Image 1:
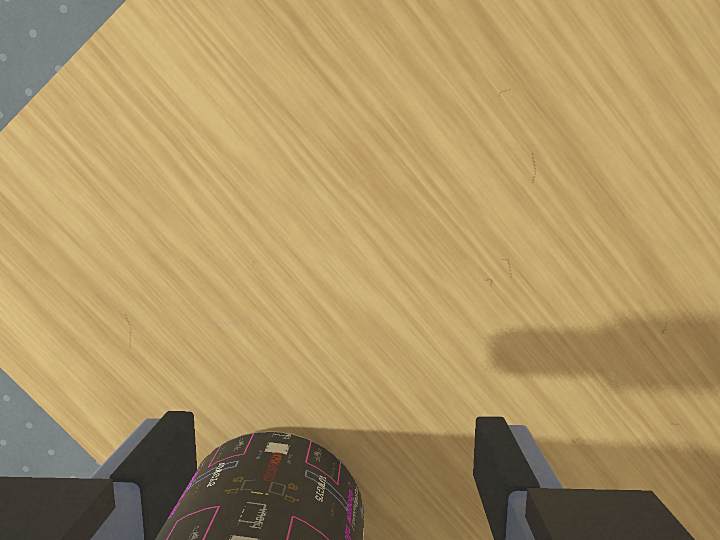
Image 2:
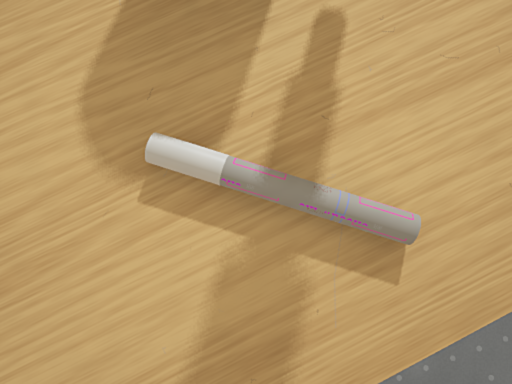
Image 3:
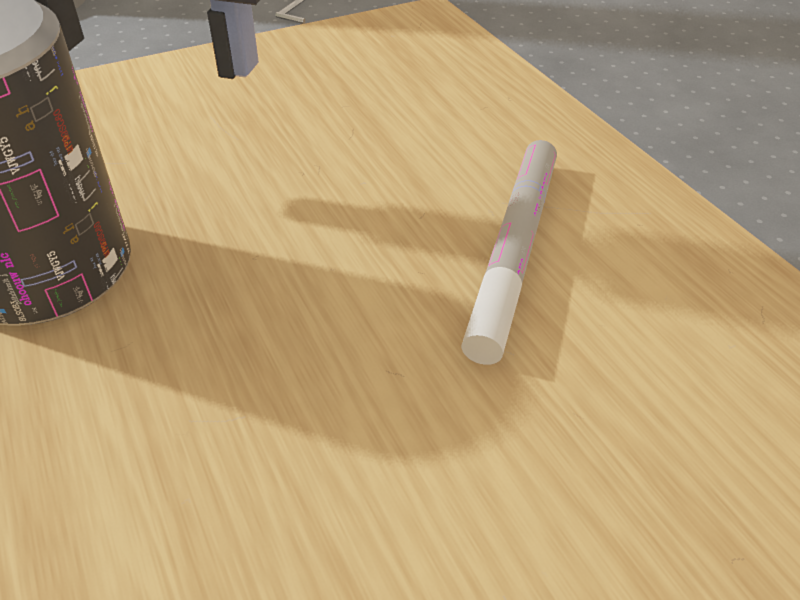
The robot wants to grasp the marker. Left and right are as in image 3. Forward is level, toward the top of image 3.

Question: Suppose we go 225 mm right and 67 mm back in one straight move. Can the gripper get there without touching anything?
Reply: Yes
